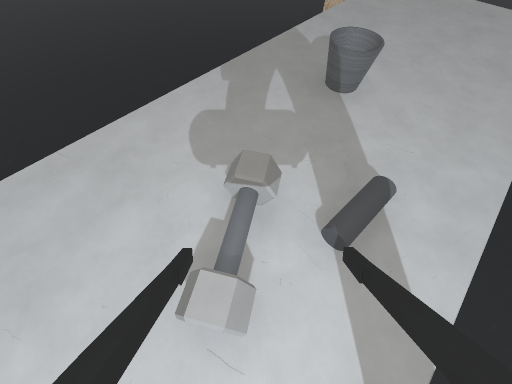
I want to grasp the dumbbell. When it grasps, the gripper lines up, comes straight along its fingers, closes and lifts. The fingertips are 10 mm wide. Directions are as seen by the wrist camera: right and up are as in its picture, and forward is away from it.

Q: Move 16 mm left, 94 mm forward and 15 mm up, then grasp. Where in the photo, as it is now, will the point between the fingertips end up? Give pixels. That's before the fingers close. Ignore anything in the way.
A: (248, 215)

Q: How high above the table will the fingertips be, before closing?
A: 46 mm

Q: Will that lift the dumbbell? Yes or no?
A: No

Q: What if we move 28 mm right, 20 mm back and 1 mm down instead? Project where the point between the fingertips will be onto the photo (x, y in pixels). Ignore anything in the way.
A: (321, 266)

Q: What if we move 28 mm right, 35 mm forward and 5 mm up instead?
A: (300, 236)
